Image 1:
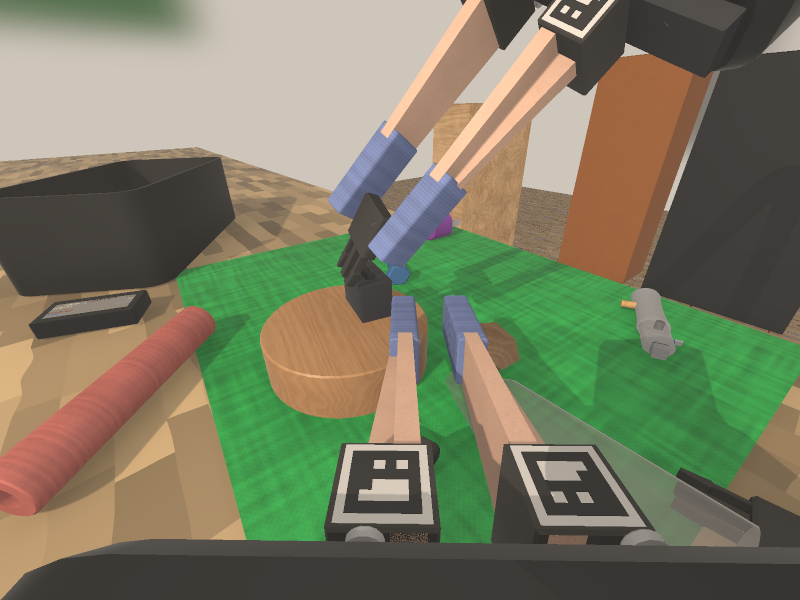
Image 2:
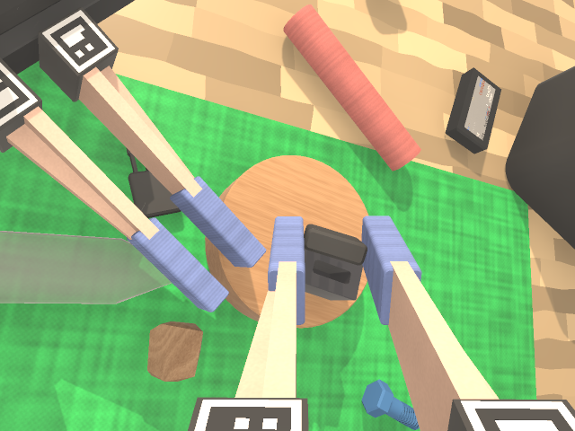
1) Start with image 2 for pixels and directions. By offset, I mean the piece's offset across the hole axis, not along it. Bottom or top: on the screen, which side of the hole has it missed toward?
top
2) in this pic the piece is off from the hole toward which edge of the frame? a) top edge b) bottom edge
a
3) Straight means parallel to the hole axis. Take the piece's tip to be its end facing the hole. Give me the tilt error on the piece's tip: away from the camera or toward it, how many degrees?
Away from the camera, 28°
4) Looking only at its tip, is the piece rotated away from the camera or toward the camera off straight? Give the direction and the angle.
Away from the camera, 28°
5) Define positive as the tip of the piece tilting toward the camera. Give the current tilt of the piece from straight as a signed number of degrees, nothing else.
-28
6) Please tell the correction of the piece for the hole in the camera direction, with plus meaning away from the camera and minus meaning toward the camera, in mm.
+1 mm
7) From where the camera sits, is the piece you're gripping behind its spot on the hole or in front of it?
In front
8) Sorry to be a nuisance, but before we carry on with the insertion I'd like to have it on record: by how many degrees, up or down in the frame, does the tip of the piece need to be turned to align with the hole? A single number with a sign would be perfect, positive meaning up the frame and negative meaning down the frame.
-10°
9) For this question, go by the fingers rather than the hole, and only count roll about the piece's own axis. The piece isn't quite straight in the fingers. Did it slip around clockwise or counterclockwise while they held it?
It slipped around clockwise, 17 degrees.
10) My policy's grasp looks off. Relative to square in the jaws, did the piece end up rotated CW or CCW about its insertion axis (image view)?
CW
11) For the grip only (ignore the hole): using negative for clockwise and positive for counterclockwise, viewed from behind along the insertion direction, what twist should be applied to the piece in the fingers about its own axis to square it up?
17°
